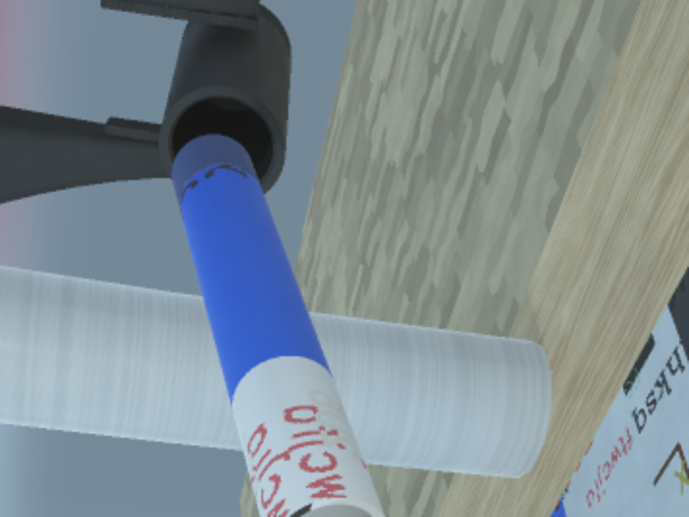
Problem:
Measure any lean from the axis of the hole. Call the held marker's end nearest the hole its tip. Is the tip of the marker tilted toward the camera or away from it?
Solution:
away
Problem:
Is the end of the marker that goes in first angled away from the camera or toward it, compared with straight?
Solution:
away
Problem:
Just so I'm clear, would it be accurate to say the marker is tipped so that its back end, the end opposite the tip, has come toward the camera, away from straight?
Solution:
Yes
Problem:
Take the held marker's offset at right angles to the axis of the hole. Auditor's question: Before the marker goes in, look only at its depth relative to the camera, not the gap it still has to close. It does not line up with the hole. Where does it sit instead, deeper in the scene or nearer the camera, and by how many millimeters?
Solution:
Nearer the camera, 2 mm
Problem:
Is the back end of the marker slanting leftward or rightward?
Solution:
It slants rightward.
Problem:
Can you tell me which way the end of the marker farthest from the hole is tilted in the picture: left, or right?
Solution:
Right
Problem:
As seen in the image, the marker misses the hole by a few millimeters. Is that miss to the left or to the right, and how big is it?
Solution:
To the left, 1 mm
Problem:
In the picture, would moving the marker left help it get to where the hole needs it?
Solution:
No
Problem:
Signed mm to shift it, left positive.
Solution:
-1 mm
